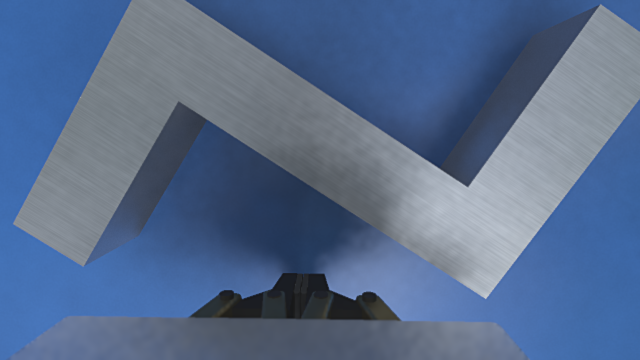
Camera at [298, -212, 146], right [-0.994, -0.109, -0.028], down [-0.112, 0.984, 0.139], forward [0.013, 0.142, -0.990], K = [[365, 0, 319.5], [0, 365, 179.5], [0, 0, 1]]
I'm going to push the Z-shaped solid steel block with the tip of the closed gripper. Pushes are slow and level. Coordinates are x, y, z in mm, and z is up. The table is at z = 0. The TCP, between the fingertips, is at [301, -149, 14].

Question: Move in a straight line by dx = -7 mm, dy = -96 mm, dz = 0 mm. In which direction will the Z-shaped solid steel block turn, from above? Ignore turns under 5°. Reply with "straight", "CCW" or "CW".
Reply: CCW
